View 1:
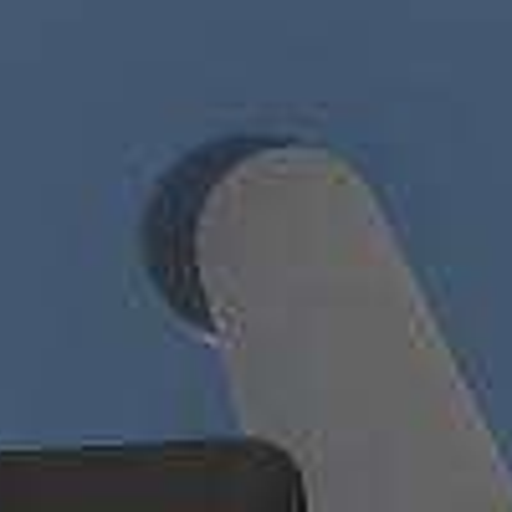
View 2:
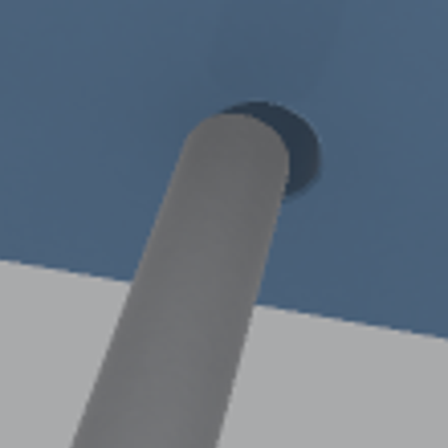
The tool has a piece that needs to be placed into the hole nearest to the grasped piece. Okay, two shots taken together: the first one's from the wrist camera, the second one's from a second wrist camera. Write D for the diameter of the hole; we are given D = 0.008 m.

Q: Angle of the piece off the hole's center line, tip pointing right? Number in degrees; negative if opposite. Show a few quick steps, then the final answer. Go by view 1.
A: Tip at (288, 238)
30 mm back along its center line: (364, 439)
If it were straight, that would be at (346, 387)
The difference has a component of 18.7 px right
At about 30.64 px/mm, that's 18.7 / 30.64 = 0.6 mm
Its rear end leans asin(0.6 / 30) = 1° that way, so its tip points left
=> -1

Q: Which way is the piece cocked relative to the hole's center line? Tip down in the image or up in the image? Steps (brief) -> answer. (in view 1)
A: Tip at (288, 238)
30 mm back along its center line: (364, 439)
If it were straight, that would be at (346, 387)
The difference has a component of 53.6 px down in the image
At about 30.92 px/mm, that's 53.6 / 30.92 = 1.7 mm
Its rear end leans asin(1.7 / 30) = 3° that way, so its tip points up in the image
=> up
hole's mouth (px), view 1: (246, 239)
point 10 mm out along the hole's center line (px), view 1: (260, 282)
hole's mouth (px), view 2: (262, 153)
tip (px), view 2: (235, 160)
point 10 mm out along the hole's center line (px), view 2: (239, 243)
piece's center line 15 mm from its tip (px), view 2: (195, 290)
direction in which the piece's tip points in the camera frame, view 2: [0.27, -0.60, 0.75]
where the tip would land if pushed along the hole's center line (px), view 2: (238, 150)
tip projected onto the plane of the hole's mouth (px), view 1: (286, 233)

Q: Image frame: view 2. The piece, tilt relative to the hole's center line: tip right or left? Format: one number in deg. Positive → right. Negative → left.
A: 1

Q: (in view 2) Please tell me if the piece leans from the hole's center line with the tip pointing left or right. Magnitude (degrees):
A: 1 deg right
